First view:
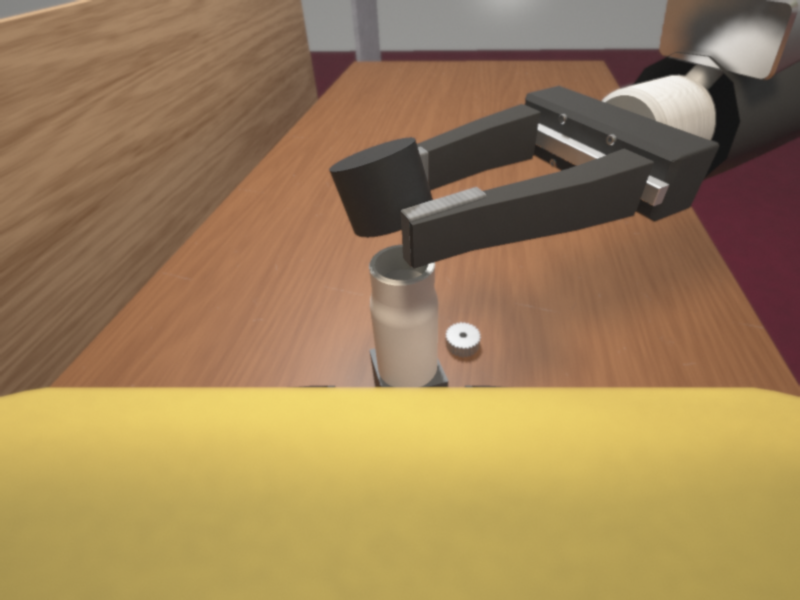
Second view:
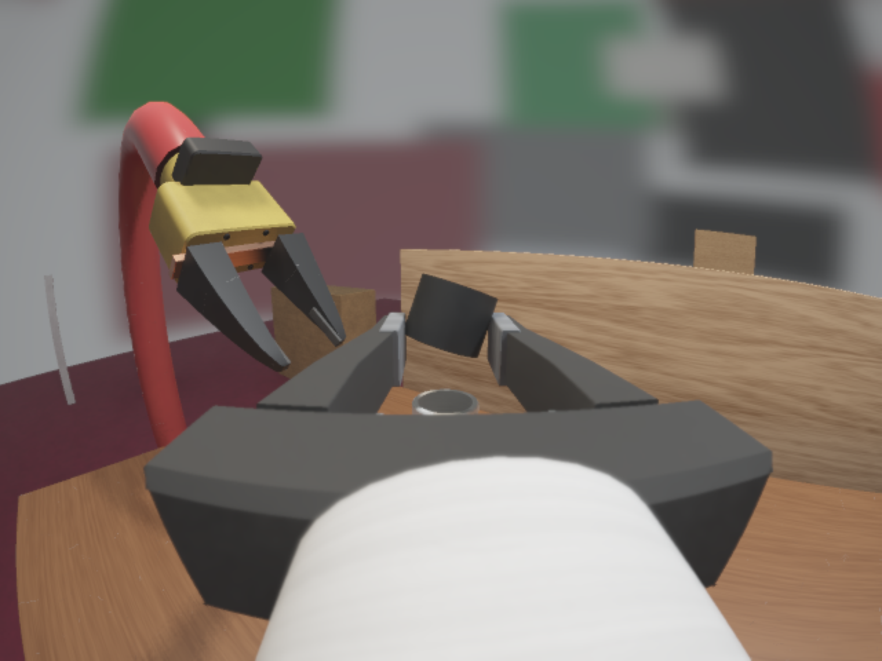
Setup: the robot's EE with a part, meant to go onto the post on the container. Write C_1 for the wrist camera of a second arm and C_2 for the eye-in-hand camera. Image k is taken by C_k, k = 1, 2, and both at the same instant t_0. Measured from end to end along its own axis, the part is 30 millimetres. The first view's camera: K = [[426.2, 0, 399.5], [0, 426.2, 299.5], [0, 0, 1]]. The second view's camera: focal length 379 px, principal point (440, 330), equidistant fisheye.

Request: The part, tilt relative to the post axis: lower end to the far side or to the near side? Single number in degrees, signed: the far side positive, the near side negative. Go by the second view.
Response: -9
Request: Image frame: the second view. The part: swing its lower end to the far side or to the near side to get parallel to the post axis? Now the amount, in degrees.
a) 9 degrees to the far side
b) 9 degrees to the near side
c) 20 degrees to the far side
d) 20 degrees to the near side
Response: a
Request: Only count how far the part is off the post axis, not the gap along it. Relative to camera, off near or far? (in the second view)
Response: Far
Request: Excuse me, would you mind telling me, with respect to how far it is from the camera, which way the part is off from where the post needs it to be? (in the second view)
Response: Too far from the camera
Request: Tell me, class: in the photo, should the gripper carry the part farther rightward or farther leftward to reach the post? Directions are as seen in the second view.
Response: It should carry it farther rightward.
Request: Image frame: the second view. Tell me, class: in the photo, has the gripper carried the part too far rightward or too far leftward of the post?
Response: It has carried it too far leftward.
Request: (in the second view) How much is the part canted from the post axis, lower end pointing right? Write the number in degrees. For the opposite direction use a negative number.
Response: -18
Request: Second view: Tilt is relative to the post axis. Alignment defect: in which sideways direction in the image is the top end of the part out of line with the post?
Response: Right
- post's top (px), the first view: (401, 262)
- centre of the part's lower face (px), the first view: (394, 218)
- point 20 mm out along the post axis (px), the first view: (399, 229)
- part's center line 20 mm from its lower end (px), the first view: (379, 176)
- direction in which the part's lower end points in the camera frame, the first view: [0.31, 0.83, 0.46]
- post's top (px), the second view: (445, 401)
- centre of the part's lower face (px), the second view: (440, 344)
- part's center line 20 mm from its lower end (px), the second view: (453, 305)
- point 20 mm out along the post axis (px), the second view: (445, 364)
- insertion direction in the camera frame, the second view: [0.00, 0.97, 0.23]
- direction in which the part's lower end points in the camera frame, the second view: [-0.32, 0.94, 0.08]
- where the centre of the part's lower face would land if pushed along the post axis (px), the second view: (440, 398)
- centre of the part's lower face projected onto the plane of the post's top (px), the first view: (397, 267)
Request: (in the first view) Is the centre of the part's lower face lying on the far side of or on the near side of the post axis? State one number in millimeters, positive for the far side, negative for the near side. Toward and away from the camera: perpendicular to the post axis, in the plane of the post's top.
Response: -3.8
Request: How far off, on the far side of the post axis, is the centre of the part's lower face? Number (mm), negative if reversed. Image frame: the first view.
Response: -3.8
